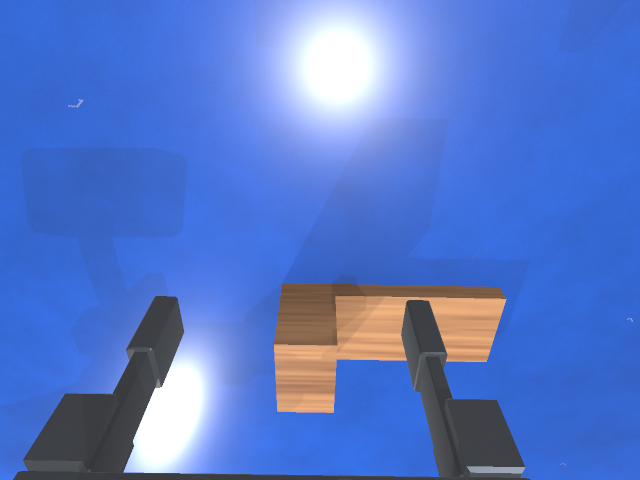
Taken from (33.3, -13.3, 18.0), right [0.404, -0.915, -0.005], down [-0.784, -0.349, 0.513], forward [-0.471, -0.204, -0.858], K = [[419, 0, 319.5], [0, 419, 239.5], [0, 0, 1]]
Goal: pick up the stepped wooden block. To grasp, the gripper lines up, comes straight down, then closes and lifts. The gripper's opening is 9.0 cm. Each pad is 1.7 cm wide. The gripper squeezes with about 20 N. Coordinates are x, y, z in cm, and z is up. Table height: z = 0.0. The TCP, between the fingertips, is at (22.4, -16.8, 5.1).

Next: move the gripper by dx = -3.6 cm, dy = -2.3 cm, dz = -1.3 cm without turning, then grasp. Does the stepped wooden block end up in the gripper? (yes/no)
yes

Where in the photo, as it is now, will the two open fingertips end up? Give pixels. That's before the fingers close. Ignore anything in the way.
(217, 363) and (403, 366)

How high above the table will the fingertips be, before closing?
3.7 cm

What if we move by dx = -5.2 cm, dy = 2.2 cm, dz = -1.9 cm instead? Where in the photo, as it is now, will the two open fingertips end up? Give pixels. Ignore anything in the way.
(122, 348) and (305, 351)

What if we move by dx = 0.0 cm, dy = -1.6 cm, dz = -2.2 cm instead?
(229, 294) and (426, 297)

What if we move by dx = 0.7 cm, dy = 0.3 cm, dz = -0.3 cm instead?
(180, 296) and (403, 299)
